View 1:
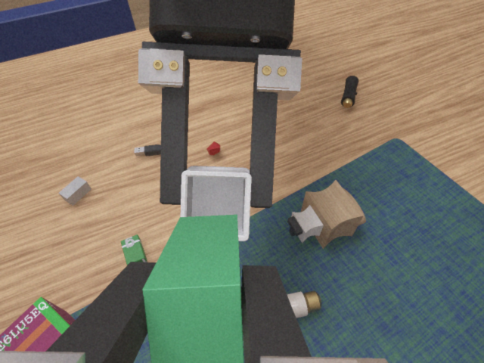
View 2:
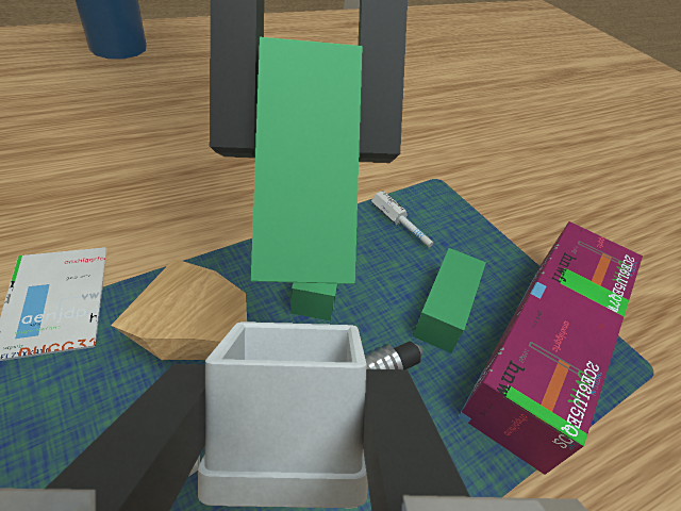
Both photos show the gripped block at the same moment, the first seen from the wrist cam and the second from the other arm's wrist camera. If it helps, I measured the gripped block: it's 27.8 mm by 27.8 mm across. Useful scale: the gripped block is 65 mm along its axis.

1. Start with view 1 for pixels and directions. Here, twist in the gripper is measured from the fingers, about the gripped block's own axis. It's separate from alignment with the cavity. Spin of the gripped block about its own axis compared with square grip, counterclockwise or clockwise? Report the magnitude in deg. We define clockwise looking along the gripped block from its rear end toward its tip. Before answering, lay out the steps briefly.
Across its tip, its midline runs from x=182, y=243 to x=238, y=241
Square in the fingers, that would run from x=182, y=241 to x=238, y=243
So it's rolled about 5° counterclockwise
=> counterclockwise, 5°

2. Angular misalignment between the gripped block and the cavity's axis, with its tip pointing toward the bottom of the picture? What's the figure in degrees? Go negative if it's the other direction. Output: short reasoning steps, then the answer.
Tip at x=210, y=242
50 mm back along its center line: x=200, y=300
If it were straight, that would be at x=200, y=283
The difference has a component of 17.6 px toward the bottom of the picture
At about 2.85 px/mm, that's 17.6 / 2.85 = 6.2 mm
Its rear end leans asin(6.2 / 50) = 7° that way, so its tip points toward the top of the picture
=> -7

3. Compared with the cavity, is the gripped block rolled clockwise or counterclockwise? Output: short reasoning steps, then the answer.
Across its tip, its midline runs from x=182, y=243 to x=238, y=241
Matched to the cavity, that would run from x=182, y=241 to x=238, y=243
So it's rolled about 5° counterclockwise
=> counterclockwise

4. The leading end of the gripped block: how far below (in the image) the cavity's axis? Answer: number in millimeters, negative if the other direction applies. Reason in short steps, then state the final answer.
Tip at x=210, y=242, cavity at x=215, y=206
Gap along the axis ≈ 13.5 mm
Pushed straight in, it lands at x=212, y=235
Its miss has a component of 29.0 px toward the bottom of the picture
Scale that way ≈ 1.84 px/mm
Offset = 29.0 / 1.84 = 15.8 mm
=> 15.8
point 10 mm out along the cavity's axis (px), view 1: x=214, y=209
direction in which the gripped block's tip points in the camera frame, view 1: [-0.03, -0.21, 0.98]
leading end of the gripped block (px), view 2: x=302, y=281
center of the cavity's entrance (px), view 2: x=292, y=340
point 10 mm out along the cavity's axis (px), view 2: x=293, y=303
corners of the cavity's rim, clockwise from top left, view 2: x=245, y=324, x=347, y=327, x=353, y=361, x=219, y=357
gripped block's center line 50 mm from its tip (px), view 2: x=307, y=114
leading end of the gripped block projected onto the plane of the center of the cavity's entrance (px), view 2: x=300, y=325

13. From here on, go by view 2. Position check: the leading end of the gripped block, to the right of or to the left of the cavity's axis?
right

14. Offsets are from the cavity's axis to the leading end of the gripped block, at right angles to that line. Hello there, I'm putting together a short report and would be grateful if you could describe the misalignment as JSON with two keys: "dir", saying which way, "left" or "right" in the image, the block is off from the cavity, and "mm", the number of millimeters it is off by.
{"dir": "right", "mm": 2.3}

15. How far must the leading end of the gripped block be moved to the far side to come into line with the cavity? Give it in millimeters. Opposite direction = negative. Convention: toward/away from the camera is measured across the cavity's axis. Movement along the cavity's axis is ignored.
-15.7

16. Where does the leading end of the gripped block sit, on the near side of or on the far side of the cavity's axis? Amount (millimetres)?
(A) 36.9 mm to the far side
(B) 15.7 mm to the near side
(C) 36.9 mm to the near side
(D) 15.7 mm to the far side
D
